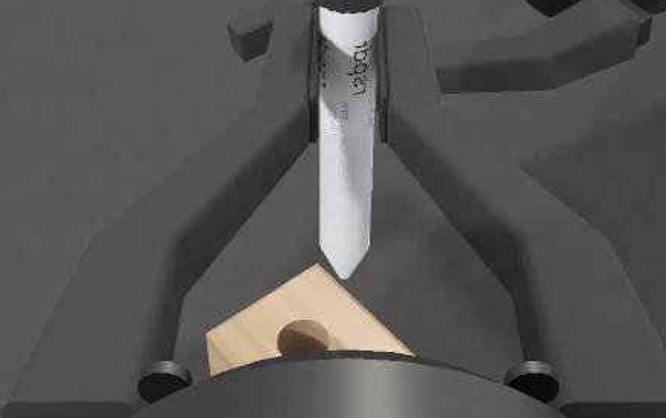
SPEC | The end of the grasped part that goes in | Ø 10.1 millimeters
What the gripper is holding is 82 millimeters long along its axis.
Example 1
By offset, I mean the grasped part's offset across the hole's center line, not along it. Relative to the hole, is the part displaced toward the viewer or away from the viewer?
Away from the viewer

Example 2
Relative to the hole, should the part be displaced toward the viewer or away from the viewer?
Toward the viewer

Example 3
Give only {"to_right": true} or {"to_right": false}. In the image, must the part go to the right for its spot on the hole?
{"to_right": false}

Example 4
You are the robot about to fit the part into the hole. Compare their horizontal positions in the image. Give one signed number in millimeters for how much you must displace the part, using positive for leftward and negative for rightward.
+8.7 mm

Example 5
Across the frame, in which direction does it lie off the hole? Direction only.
right
